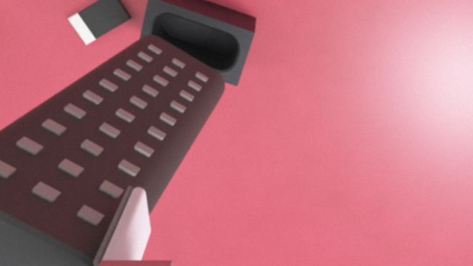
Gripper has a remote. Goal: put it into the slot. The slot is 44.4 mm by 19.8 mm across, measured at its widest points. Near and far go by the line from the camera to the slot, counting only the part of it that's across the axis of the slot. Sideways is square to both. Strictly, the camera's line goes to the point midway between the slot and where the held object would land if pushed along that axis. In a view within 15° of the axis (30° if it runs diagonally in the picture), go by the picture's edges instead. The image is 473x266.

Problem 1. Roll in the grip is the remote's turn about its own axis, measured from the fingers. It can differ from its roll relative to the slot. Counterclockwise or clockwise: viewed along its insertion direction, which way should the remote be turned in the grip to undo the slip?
It should be turned counterclockwise in the grip.
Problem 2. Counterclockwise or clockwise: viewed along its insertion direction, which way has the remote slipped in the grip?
It has slipped clockwise in the grip.
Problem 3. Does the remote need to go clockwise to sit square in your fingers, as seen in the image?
No
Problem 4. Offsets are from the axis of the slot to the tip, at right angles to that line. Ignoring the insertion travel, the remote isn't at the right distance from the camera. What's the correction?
Bring it closer to the camera.
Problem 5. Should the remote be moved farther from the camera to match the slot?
No
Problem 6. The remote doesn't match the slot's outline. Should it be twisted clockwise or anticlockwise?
anticlockwise
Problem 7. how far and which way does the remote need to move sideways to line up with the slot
0.9 mm right
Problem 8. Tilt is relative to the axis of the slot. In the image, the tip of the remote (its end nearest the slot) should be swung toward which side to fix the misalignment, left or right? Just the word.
left
